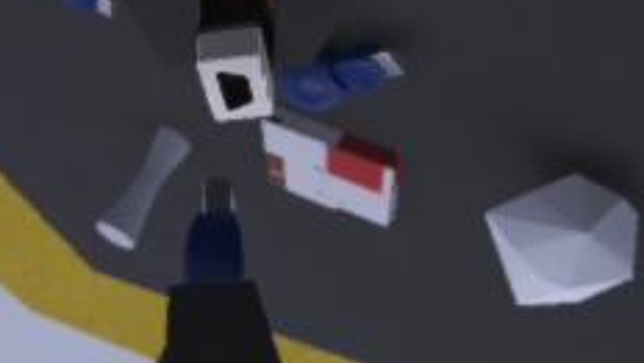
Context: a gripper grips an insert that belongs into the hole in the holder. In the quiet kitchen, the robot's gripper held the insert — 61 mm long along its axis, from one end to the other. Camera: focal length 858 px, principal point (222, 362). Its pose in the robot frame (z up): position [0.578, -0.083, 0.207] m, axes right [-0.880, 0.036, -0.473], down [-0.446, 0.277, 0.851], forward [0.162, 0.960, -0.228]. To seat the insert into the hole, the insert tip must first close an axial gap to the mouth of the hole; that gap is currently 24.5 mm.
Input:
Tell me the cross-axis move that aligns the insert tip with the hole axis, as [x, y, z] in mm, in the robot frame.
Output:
[-2.1, 1.0, -0.9]

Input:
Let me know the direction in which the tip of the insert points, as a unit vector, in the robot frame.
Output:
[0.43, 0.08, -0.90]

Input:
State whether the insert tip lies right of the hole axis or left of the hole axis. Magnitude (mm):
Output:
left, 2.4 mm

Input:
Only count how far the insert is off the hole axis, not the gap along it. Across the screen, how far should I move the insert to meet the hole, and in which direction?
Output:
2.4 mm to the right

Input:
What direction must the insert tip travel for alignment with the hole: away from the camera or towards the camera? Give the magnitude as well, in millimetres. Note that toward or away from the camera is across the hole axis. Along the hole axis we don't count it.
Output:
away, 0.9 mm

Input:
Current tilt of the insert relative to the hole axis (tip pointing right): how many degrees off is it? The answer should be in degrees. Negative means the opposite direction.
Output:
0

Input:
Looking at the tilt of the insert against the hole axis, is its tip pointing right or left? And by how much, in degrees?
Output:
0 degrees

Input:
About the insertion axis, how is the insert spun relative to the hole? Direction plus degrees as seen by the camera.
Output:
CW 7°

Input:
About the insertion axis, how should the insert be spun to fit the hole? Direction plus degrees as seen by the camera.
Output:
CCW 7°

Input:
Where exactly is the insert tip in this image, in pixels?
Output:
(220, 190)

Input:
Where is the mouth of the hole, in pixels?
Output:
(236, 90)

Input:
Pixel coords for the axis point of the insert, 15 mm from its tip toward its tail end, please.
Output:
(216, 259)

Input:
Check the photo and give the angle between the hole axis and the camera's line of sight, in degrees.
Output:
51 degrees

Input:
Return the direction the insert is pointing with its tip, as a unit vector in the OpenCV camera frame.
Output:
[0.04, -0.93, 0.35]

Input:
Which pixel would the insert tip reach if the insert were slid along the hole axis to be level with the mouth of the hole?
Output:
(224, 87)
